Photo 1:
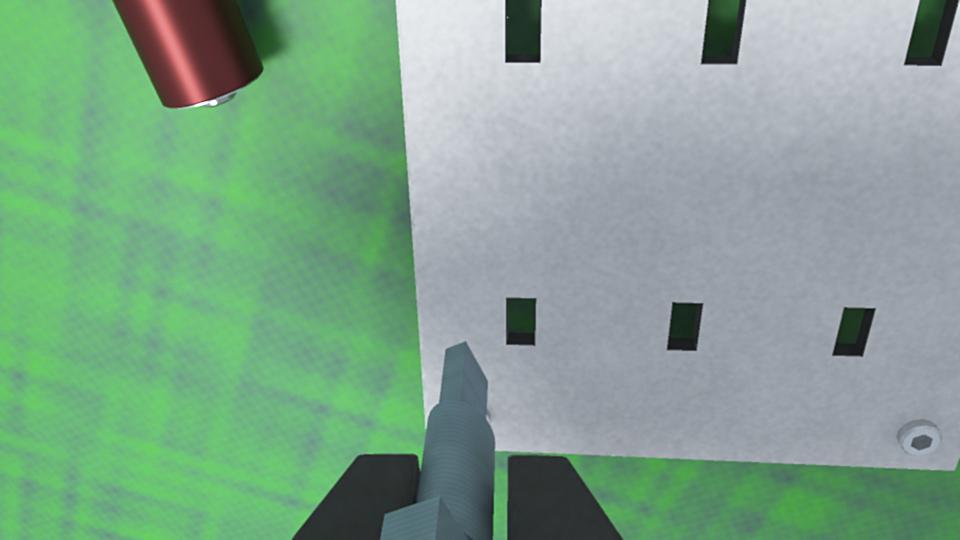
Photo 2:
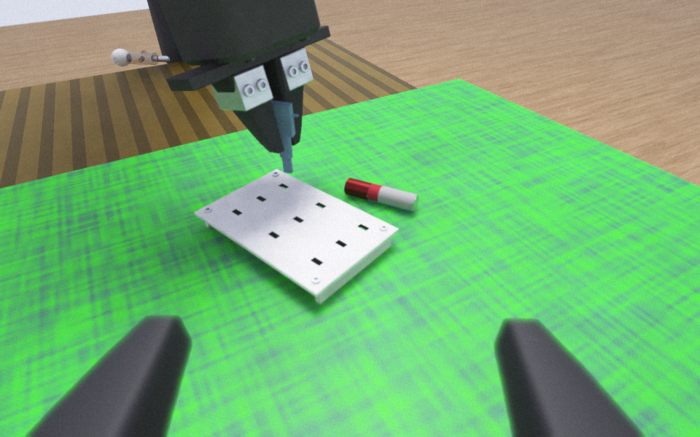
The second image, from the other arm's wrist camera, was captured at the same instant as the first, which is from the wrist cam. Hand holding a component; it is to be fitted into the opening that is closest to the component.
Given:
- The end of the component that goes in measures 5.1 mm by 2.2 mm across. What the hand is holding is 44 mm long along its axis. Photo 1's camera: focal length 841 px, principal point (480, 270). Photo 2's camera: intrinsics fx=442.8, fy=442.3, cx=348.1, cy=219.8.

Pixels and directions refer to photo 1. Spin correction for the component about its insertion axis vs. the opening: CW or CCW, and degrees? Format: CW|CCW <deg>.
CW 24

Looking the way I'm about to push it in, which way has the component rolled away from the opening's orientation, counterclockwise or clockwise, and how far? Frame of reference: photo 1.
Counterclockwise, 24°.

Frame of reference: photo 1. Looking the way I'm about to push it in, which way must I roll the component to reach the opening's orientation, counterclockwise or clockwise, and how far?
Clockwise, 24°.

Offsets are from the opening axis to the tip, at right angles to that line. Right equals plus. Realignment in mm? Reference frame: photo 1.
5 mm

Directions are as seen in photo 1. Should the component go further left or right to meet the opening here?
right

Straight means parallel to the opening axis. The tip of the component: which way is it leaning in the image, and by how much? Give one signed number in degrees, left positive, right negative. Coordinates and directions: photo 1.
3°

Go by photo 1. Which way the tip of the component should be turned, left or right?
It should be turned to the right.

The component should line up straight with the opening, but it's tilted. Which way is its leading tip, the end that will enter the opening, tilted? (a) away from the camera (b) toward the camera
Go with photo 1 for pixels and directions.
a

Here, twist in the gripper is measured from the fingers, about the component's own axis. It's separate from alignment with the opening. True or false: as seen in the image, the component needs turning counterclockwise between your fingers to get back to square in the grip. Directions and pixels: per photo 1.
False

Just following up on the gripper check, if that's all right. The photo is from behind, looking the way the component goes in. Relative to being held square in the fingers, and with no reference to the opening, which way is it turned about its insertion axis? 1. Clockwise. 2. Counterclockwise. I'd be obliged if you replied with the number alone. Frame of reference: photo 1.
2

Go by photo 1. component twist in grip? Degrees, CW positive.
-24°
